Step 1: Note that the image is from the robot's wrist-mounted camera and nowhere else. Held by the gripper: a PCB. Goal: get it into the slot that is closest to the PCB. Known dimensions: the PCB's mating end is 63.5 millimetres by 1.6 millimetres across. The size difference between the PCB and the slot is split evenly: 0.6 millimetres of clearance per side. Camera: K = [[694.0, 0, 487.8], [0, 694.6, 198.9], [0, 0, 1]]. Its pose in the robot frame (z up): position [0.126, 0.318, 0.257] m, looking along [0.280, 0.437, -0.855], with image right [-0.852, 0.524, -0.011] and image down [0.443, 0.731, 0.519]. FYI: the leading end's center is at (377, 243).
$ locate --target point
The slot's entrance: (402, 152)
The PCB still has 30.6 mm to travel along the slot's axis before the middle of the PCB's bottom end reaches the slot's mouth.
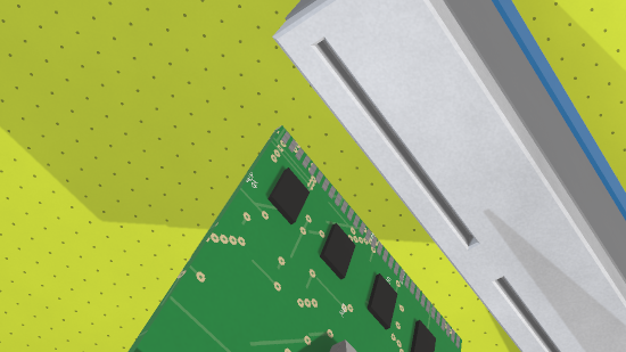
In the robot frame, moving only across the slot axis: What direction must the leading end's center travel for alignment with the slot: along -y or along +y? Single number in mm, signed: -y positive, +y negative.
3.8
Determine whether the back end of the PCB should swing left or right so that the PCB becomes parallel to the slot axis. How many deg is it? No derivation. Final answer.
1° right
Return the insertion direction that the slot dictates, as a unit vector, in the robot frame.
[0.00, 0.00, -1.00]
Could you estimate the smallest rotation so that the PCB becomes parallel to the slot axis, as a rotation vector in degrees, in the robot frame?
[0, -2, 0]
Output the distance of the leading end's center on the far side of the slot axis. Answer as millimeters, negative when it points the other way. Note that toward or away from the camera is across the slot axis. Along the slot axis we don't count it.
6.0
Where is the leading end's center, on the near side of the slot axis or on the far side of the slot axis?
Far side
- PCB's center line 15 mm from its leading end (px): (364, 288)
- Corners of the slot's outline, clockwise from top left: (314, 46), (324, 40), (477, 243), (468, 247)
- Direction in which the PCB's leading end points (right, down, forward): [0.03, -0.53, 0.85]
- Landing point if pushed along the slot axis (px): (395, 173)
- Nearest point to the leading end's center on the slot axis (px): (385, 221)
